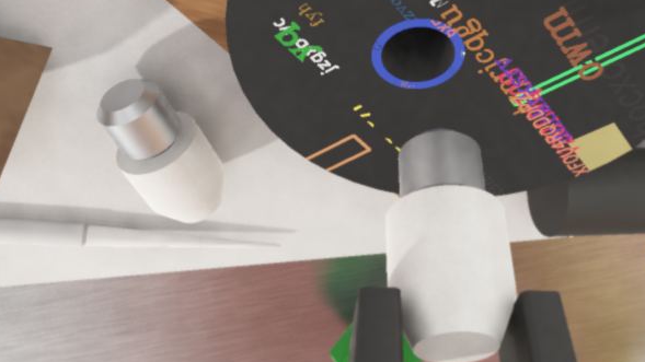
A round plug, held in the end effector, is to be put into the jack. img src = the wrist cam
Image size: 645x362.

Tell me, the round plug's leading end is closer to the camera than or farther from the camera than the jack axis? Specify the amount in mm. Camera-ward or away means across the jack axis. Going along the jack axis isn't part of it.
closer, 0.5 mm
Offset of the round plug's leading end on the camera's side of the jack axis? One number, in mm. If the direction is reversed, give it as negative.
0.5
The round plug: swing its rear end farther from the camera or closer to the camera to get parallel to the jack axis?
closer
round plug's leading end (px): (438, 146)
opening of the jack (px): (418, 55)
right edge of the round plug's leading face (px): (467, 143)
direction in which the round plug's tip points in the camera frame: [-0.03, -0.80, 0.60]
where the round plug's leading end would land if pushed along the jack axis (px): (428, 52)
